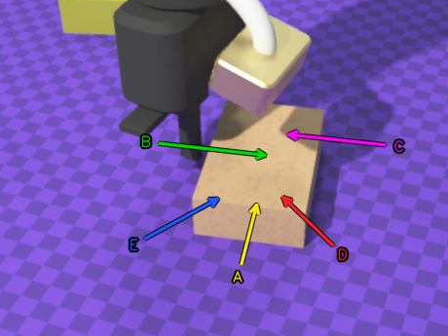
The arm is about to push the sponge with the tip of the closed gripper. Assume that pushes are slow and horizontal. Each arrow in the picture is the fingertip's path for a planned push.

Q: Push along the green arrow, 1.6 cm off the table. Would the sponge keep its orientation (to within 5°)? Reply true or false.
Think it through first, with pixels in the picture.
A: The push goes from (159, 143) to (265, 155).
In the picture, it goes mostly right.
The center of mass is at (262, 168).
The push's line passes above the center of mass.
Pushing right, above the center of mass, turns it clockwise.
Answer: false
